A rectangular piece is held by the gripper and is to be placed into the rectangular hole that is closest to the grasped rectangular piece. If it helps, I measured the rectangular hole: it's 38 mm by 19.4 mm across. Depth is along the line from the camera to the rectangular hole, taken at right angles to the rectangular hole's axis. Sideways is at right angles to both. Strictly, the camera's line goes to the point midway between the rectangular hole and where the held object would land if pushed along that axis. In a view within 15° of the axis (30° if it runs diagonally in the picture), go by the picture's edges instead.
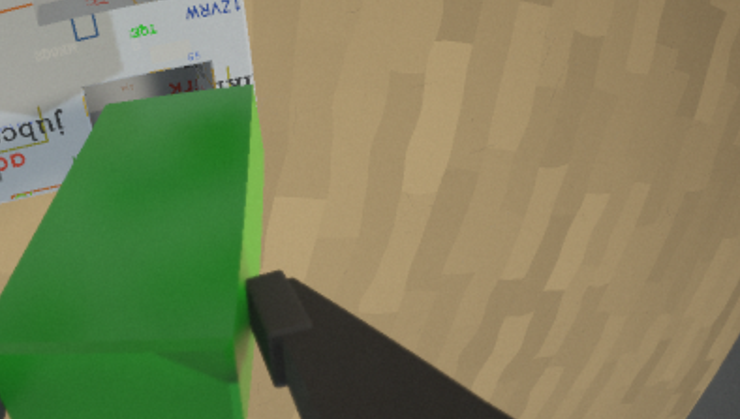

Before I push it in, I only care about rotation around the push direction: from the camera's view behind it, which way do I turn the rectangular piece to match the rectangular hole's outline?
Clockwise

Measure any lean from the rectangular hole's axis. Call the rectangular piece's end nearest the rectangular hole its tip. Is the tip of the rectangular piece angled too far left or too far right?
Too far right

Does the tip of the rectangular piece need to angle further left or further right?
Further left

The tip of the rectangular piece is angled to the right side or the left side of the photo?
It is angled to the right side.

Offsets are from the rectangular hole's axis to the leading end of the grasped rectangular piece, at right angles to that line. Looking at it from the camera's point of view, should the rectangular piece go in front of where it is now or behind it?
behind

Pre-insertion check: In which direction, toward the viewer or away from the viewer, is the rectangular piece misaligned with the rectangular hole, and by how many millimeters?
Toward the viewer, 2.3 mm

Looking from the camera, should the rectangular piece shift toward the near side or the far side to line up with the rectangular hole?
Far side

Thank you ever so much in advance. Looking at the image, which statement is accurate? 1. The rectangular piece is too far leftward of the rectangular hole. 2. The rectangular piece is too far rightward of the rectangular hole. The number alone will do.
2

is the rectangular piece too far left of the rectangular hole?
no
